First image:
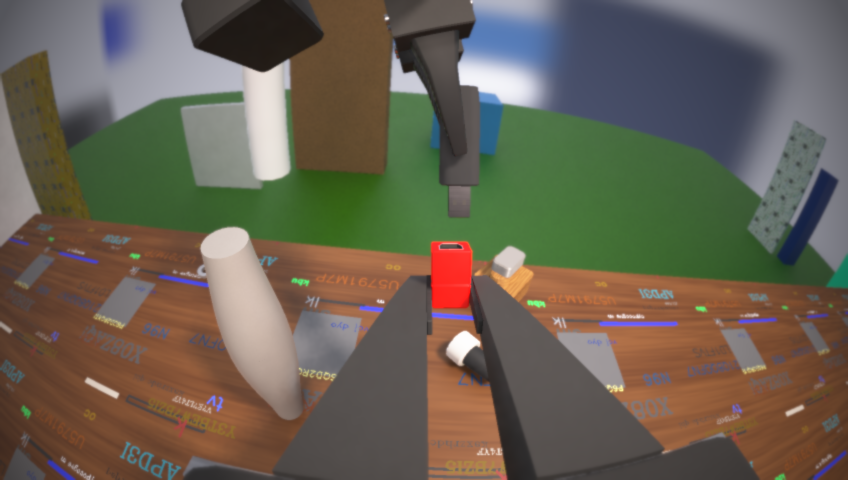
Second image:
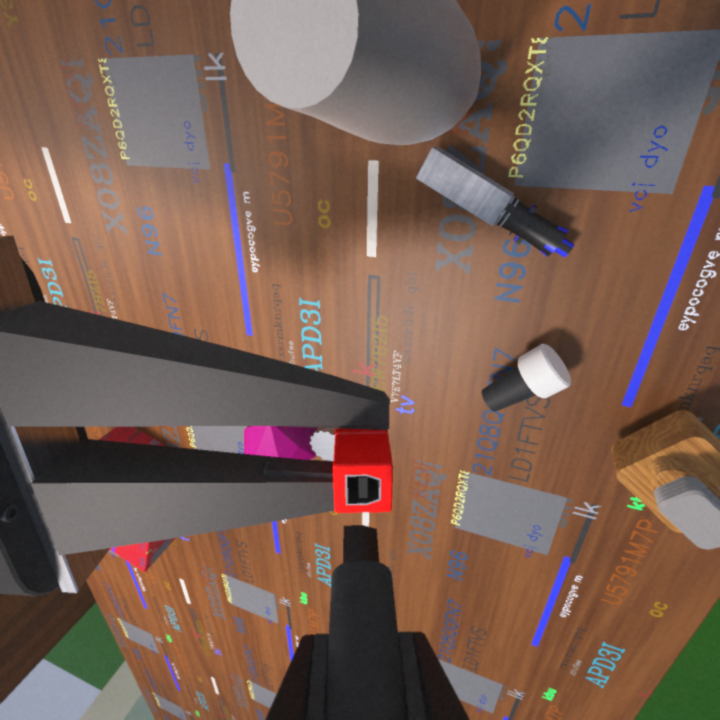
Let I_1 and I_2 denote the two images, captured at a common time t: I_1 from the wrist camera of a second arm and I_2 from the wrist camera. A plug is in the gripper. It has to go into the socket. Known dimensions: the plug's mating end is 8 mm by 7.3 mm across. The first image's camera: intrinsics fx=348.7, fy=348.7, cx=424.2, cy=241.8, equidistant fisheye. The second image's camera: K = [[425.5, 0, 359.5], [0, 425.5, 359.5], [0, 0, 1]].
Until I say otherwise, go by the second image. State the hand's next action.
Shift the plug 1.1 mm right and 2.7 mm to the near side. Then slide it straight in.
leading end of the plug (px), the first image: (458, 215)
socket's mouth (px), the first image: (450, 246)
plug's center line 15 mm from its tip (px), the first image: (459, 176)
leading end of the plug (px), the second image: (360, 537)
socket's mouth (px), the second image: (363, 489)
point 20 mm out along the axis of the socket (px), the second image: (366, 557)
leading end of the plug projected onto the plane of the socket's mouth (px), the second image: (359, 498)
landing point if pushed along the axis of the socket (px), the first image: (457, 247)
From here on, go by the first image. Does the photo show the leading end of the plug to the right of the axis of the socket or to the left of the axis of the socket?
right
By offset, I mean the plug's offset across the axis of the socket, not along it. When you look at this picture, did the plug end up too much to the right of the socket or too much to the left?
right
